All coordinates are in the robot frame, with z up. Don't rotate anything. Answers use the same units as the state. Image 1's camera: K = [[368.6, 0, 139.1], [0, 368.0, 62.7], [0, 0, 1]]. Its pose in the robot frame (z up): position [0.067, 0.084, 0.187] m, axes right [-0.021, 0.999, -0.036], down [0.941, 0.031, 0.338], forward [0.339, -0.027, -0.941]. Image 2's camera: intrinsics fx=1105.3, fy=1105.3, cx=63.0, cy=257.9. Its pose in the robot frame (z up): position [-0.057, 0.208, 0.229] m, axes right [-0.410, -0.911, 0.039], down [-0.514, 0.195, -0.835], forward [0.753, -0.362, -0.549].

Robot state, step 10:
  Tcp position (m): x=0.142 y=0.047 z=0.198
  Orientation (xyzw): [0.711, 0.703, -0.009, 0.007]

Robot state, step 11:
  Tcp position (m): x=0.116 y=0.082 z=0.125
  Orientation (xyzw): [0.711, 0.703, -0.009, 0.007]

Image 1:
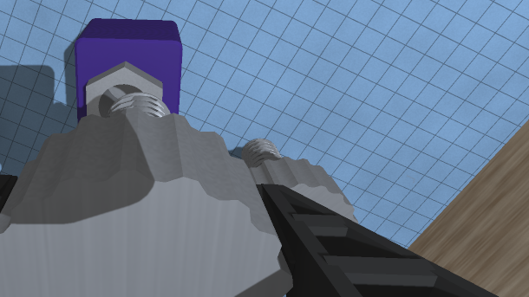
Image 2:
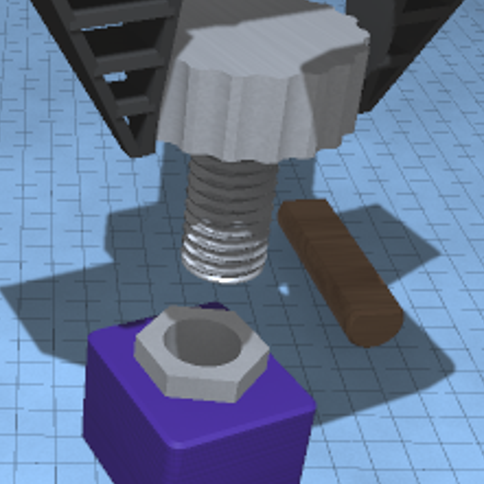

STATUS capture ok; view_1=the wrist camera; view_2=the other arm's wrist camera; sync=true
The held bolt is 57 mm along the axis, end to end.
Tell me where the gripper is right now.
x=0.116 y=0.082 z=0.125
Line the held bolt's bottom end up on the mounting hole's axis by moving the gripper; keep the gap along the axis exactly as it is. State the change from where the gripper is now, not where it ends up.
x=0.014 y=-0.007 z=0.000
